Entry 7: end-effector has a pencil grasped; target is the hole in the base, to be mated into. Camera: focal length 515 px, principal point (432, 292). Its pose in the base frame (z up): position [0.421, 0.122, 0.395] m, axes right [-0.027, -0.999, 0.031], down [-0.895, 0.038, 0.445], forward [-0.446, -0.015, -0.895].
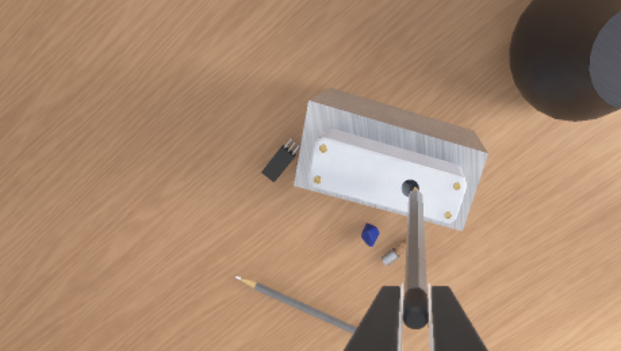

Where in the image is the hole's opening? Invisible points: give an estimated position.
(410, 188)
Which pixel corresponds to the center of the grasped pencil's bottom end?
(415, 187)
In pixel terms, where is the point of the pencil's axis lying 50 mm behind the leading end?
(415, 216)
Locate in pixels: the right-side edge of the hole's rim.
(419, 188)
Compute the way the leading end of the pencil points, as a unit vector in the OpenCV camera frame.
[-0.03, -0.45, 0.89]
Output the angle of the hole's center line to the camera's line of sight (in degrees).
15°
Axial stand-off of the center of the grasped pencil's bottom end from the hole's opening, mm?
Hard to tell from this far: probably 0 to 28 mm. A closer look would settle it.
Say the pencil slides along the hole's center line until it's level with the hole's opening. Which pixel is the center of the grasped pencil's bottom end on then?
(415, 183)
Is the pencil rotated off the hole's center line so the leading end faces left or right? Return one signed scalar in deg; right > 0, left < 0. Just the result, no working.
0
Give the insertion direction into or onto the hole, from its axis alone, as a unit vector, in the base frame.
[0.00, 0.00, -1.00]
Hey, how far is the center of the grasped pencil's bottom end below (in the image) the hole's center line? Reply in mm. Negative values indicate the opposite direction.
-2.9
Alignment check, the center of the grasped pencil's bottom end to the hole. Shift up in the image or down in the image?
down
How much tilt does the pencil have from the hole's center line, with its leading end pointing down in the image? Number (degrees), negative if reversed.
0
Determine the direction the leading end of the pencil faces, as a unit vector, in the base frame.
[0.00, 0.00, -1.00]
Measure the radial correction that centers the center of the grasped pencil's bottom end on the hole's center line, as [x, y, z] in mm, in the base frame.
[-2.8, 3.0, 0.0]
